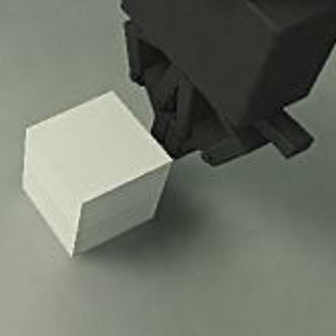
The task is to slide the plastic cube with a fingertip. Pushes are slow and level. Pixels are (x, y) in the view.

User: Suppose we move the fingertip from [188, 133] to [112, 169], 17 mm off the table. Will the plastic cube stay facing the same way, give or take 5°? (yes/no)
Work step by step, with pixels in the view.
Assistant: In the view, it goes mostly left.
The center of mass is at [91, 174].
The push's line passes through the center of mass.
Pushing left, through the center of mass, slides it with almost no turn.
Answer: yes
